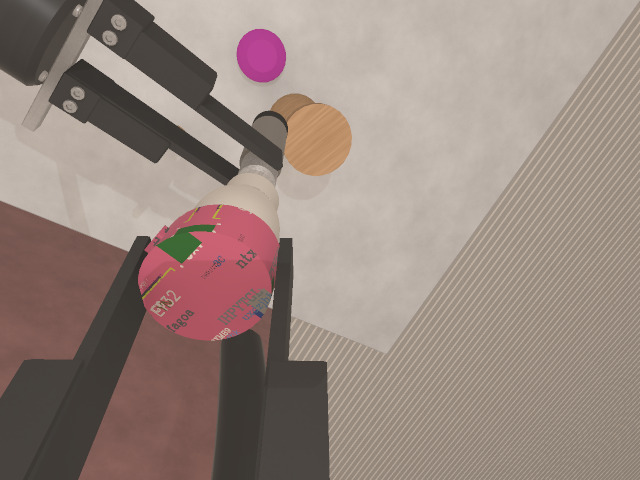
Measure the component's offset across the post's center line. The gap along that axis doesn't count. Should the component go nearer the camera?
No
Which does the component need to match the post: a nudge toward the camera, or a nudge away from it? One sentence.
It needs a nudge away from the camera.
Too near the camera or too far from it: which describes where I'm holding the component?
Too near the camera.
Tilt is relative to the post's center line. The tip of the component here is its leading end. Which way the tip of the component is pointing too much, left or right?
It points too much to the right.
